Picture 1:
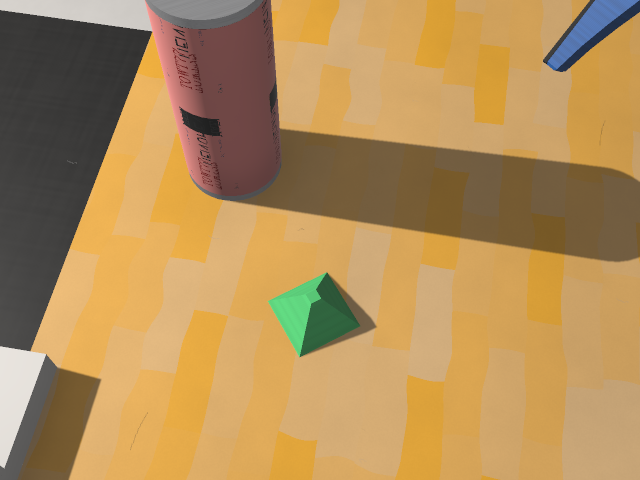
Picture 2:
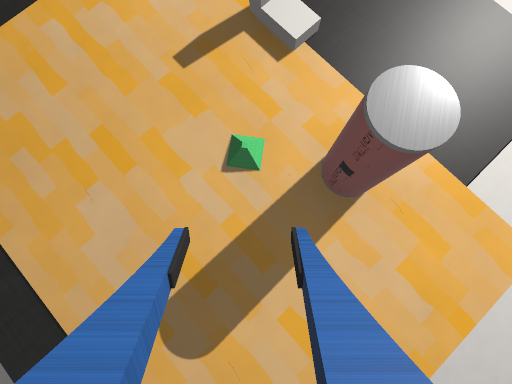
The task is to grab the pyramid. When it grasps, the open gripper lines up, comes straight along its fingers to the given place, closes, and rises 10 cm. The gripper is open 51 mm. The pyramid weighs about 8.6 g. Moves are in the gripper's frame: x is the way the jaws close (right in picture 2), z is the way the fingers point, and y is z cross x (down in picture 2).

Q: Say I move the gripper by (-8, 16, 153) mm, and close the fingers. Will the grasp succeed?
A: No

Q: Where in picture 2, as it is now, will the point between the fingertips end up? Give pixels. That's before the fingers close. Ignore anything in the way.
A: (241, 154)
